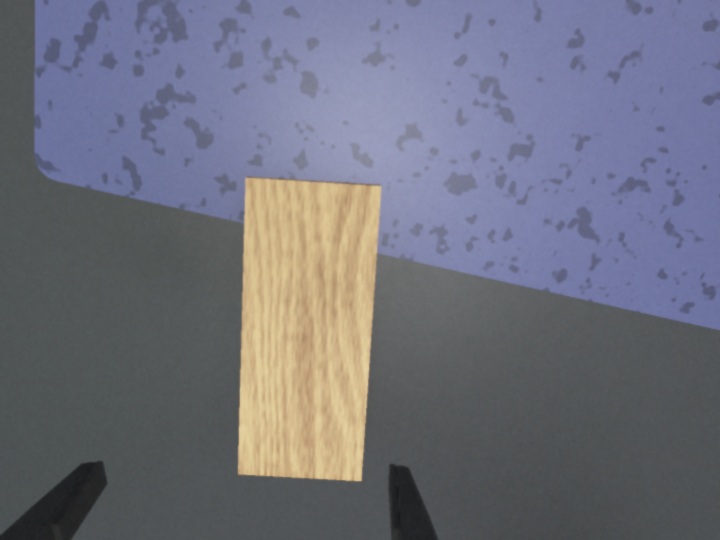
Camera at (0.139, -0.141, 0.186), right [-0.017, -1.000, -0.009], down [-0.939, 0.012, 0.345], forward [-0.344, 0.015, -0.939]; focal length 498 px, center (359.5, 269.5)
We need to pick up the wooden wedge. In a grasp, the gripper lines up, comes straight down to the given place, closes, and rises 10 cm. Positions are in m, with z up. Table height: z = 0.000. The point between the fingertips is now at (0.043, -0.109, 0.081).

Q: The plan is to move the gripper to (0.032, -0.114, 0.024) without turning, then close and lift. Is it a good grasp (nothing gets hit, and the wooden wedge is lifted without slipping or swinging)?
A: No
